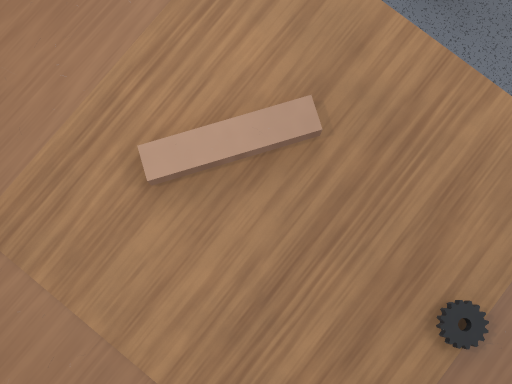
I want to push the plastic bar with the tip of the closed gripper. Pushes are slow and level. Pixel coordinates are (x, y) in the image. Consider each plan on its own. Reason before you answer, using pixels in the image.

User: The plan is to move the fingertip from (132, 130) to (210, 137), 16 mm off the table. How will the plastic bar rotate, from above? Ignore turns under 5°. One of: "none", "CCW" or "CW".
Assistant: Center of mass: (230, 140)
The line of the push goes through the center of mass.
The fingertip meets that side 68° from head-on, so it slides along it, and the force ends up right of the center of mass.
That turns it counterclockwise.
Answer: CCW

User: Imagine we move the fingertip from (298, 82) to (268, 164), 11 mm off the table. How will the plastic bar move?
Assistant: Center of mass: (230, 140)
Looking along the push, its line passes 36 mm left of the center of mass.
Pushing on the left turns it clockwise.
Answer: It slides, and turns clockwise by about 40° (seen from above).

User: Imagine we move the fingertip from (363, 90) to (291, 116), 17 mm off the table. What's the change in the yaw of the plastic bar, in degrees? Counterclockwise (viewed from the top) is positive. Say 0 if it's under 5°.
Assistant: Center of mass: (230, 140)
The line of the push goes through the center of mass.
That leaves almost no lever to turn it.
Answer: 0

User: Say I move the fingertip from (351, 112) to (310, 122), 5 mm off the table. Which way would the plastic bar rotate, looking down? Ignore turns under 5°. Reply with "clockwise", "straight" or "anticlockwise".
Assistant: Center of mass: (230, 140)
The line of the push goes through the center of mass.
That leaves almost no lever to turn it.
Answer: straight

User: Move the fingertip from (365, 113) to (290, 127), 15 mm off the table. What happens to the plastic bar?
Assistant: Center of mass: (230, 140)
The line of the push goes through the center of mass.
That leaves almost no lever to turn it.
Answer: It slides along with almost no turn.

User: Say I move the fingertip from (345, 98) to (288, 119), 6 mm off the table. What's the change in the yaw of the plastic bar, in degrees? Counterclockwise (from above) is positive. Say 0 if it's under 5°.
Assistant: Center of mass: (230, 140)
The line of the push goes through the center of mass.
That leaves almost no lever to turn it.
Answer: 0
